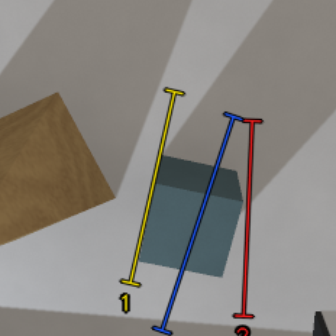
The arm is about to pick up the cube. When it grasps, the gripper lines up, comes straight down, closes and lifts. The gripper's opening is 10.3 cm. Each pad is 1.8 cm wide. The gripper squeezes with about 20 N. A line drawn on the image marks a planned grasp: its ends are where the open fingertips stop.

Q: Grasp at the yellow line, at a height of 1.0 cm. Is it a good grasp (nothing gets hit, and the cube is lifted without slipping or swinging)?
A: Yes.
